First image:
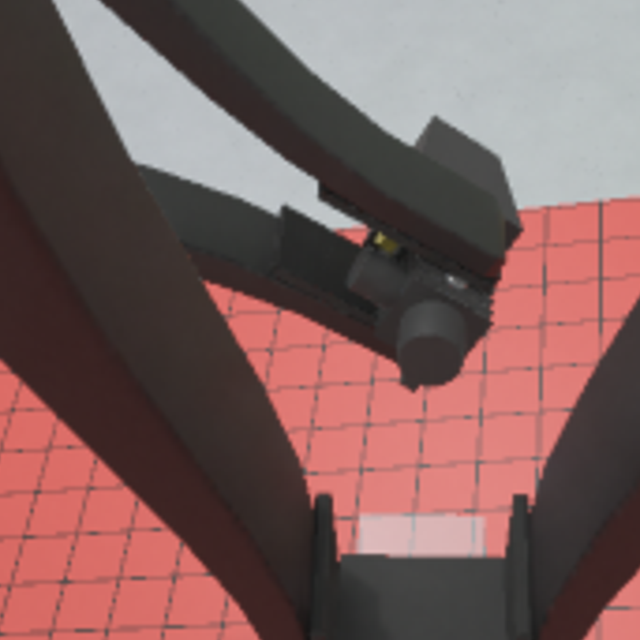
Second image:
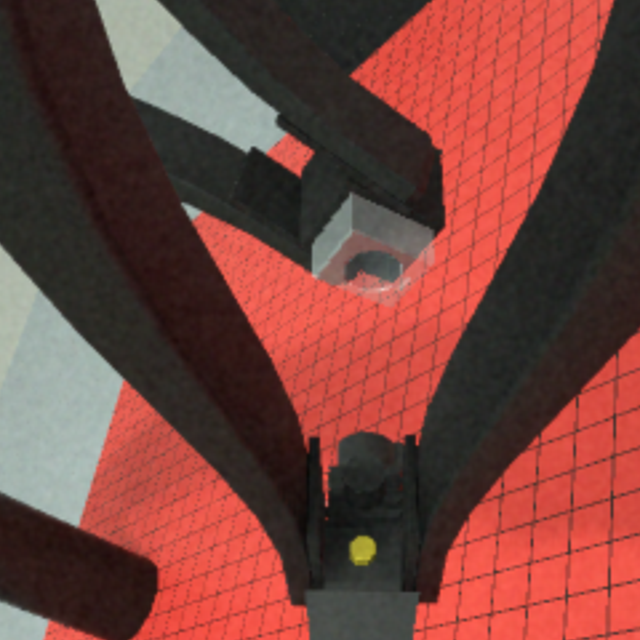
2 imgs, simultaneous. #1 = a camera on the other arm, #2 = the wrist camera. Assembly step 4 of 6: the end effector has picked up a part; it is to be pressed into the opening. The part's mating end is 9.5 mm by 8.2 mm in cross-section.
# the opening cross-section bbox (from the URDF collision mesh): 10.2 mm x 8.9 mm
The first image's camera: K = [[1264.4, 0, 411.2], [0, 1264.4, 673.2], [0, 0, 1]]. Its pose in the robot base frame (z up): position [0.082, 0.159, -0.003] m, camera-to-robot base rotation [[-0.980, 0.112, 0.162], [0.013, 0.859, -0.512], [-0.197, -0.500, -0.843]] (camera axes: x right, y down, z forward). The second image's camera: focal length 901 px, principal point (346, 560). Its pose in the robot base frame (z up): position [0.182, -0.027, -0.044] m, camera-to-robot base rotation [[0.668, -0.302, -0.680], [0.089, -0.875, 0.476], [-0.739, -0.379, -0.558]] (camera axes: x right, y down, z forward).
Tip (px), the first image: (429, 361)
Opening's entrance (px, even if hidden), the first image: (421, 564)
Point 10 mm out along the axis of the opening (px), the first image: (422, 496)
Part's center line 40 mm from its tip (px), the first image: (446, 177)
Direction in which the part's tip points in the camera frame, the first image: [-0.07, 0.79, -0.61]
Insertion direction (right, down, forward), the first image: [-0.01, 0.79, -0.62]
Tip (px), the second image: (366, 445)
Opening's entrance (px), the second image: (372, 272)
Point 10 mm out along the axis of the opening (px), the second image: (374, 323)
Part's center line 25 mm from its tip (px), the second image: (362, 610)
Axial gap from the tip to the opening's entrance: 31.6 mm
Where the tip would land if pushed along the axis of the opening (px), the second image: (363, 271)
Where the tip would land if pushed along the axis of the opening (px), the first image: (428, 555)
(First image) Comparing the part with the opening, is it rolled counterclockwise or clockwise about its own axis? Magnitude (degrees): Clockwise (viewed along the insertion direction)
Counterclockwise, 32 deg
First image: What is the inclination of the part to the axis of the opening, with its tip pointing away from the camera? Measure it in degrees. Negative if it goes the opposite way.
0
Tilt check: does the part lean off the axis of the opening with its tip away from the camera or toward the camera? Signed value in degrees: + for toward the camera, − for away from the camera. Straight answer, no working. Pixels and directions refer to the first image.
0
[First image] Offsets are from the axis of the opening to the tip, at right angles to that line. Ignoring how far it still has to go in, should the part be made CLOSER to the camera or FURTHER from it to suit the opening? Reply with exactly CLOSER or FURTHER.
FURTHER
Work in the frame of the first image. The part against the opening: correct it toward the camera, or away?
away
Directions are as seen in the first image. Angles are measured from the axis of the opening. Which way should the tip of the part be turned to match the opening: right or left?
Right
